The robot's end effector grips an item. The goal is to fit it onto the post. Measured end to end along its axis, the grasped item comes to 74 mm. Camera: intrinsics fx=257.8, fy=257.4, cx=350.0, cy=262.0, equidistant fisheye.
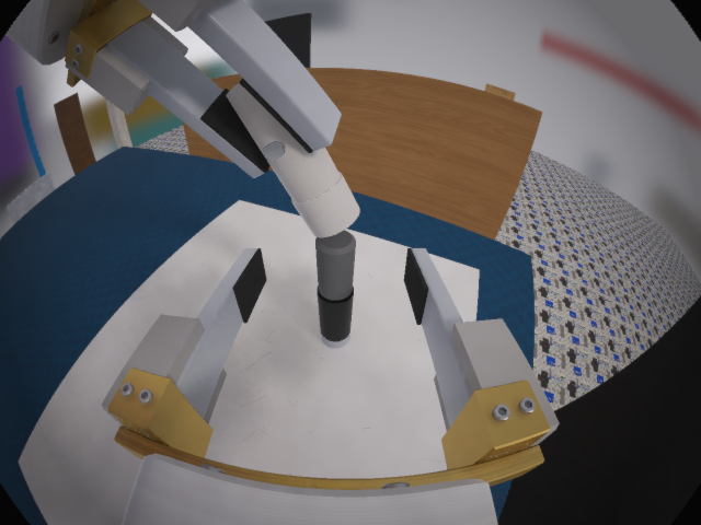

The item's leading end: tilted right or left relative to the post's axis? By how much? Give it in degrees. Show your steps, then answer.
Leading end at [335, 220]
50 mm back along its center line: [280, 127]
If it were straight, that would be at [337, 115]
The difference has a component of 58.6 px left
At about 2.54 px/mm, that's 58.6 / 2.54 = 23.1 mm
Its top leans asin(23.1 / 50) = 28° that way, so its leading end points right
Answer: right, 28 degrees

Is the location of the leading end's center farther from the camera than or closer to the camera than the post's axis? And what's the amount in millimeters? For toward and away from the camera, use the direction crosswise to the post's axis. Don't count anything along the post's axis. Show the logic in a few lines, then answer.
Leading end at [335, 220], post at [335, 238]
Gap along the axis ≈ 6.6 mm
Pushed straight on, it lands at [335, 231]
Its miss has a component of 6.6 px farther from the camera
Scale that way ≈ 1.27 px/mm
Offset = 6.6 / 1.27 = 5.2 mm
Answer: farther, 5.2 mm

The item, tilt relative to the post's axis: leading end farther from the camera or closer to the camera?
closer

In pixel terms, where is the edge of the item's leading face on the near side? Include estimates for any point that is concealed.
[334, 235]

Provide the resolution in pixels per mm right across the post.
2.1

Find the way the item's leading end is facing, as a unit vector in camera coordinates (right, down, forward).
[0.42, 0.69, 0.58]
